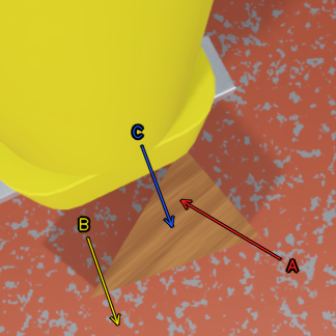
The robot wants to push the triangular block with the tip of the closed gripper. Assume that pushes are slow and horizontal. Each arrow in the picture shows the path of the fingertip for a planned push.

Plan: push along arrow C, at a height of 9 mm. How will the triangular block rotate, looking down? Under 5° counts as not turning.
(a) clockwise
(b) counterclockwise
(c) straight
a
